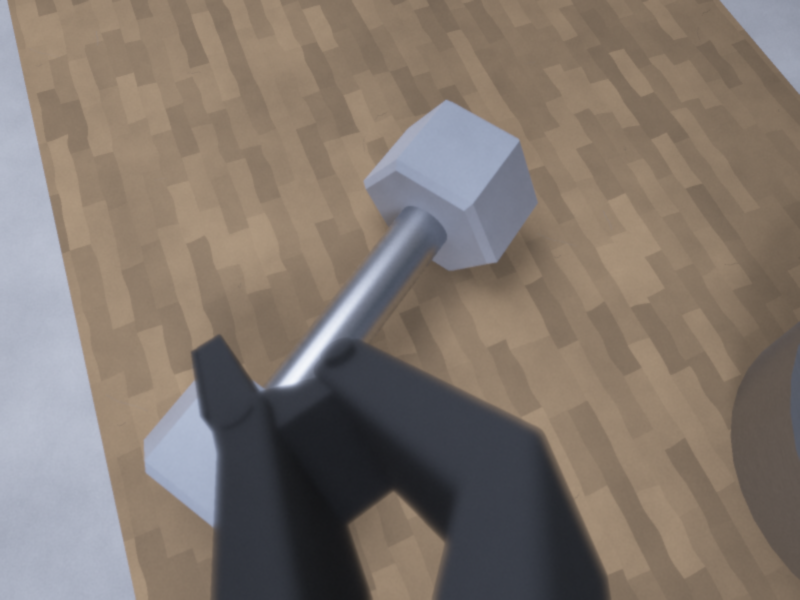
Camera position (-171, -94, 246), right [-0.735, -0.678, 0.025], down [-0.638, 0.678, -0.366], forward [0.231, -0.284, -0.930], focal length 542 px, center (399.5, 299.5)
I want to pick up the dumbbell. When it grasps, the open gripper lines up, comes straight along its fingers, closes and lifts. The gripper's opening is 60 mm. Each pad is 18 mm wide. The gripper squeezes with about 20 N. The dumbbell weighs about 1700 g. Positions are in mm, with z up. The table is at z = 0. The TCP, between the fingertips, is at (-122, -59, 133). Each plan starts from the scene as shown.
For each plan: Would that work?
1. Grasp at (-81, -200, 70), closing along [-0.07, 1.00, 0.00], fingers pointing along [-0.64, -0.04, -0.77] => No.
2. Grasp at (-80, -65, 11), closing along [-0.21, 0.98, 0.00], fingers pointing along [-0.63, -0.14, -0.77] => No.
